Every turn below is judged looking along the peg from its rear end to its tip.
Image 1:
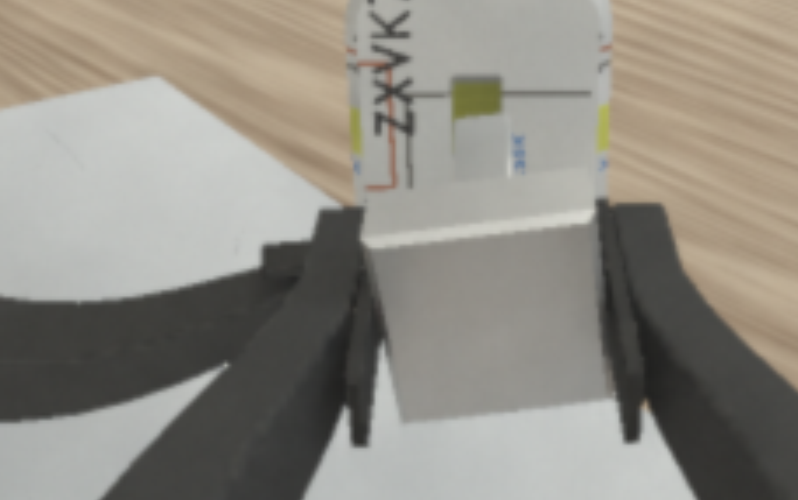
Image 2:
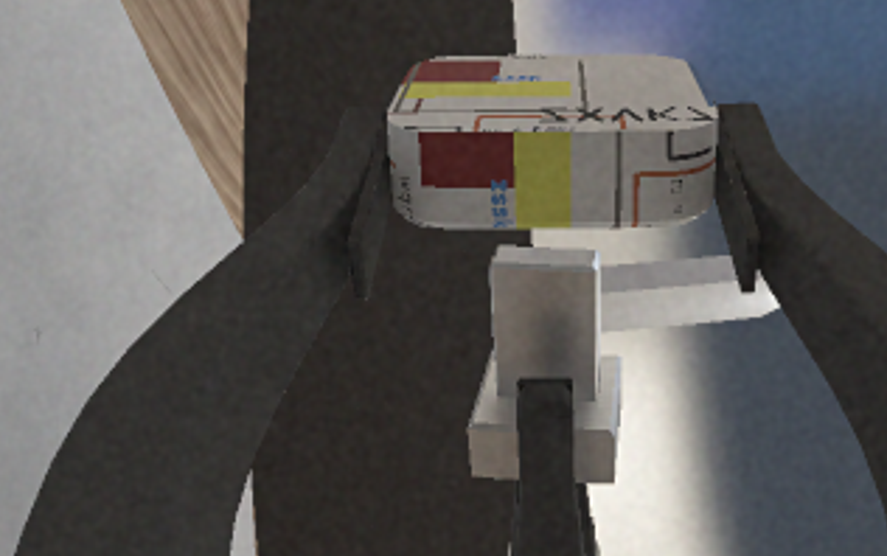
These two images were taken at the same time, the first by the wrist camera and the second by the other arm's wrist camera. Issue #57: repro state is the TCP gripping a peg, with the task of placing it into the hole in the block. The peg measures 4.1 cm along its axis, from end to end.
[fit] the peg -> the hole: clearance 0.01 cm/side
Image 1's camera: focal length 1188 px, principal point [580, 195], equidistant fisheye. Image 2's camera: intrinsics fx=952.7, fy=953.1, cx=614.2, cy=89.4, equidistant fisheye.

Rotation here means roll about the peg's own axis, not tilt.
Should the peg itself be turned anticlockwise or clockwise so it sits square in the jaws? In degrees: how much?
Clockwise, 7°
